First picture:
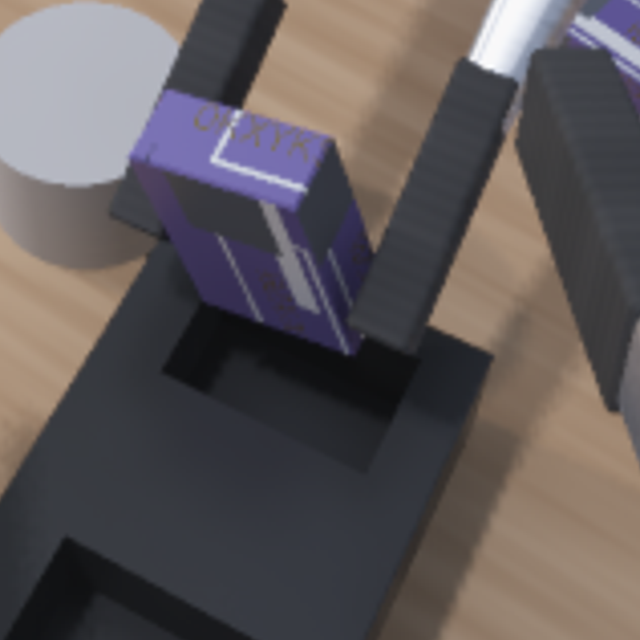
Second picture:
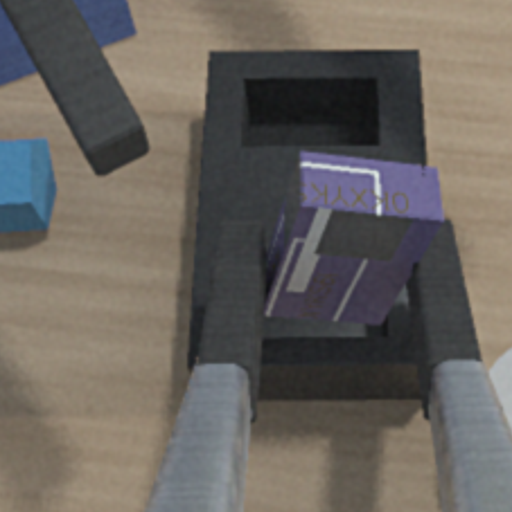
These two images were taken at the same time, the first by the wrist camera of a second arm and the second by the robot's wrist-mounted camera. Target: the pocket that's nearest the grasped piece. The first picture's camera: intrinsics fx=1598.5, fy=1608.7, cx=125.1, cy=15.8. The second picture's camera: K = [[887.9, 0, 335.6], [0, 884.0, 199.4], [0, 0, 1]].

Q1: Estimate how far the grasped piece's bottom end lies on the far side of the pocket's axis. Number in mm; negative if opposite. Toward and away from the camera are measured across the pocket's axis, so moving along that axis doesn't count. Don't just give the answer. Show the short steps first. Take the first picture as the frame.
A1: The first picture: leading end at (294, 296), pocket at (290, 366)
The second picture: leading end at (320, 296), pocket at (310, 293)
Let g be the gap along the axis, d the offset away from the first picture's camera, and s the offset to the right in the first picture
s ≈ -0.3 mm
In the first picture it looks 8.5 mm out along the axis: 0.44 g + 0.9 d = 8.5
In the second picture it looks -0.7 mm out along the axis: 0.38 g - 0.88 d - 0.29 s = -0.7
Solving: g = 9.3 mm, d = 4.9 mm
Final answer: 4.9
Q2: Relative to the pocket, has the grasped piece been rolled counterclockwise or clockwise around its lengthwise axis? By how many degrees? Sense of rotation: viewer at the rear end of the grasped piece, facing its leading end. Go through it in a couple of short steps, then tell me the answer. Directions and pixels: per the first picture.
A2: Across its leading end, its midline runs from (278, 329) to (310, 264)
Matched to the pocket, that would run from (277, 329) to (310, 264)
So it's rolled about 0°
Final answer: 0 degrees
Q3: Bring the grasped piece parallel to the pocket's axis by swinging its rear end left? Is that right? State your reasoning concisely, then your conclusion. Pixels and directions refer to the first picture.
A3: Leading end at (294, 296)
30 mm back along its center line: (237, 168)
If it were straight, that would be at (306, 165)
The difference has a component of 67.7 px left
At about 9.09 px/mm, that's 67.7 / 9.09 = 7.4 mm
Its rear end leans asin(7.4 / 30) = 14° that way, so its leading end points right
Final answer: no
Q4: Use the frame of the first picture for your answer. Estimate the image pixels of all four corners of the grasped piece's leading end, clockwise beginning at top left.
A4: (237, 239), (386, 289), (355, 357), (204, 303)
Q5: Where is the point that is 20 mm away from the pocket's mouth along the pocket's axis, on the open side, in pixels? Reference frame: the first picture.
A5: (297, 290)
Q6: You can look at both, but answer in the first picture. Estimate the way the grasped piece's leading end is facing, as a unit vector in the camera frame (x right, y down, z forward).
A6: [0.29, 0.60, 0.75]
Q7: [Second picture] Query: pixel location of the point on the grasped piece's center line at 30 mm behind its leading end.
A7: (364, 202)
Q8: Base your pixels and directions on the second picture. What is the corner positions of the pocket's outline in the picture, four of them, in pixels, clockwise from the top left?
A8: (235, 252), (384, 251), (388, 336), (231, 337)
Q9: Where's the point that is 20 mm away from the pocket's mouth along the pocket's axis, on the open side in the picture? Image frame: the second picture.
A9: (308, 248)
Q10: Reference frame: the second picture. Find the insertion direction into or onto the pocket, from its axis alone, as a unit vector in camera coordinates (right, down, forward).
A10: [-0.01, 0.47, 0.88]
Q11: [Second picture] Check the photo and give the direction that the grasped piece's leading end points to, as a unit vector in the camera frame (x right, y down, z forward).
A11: [-0.23, 0.56, 0.80]
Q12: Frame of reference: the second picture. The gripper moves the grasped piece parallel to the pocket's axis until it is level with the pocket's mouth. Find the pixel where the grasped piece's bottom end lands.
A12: (321, 315)
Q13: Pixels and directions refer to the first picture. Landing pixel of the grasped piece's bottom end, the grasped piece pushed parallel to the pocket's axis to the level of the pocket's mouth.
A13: (291, 331)
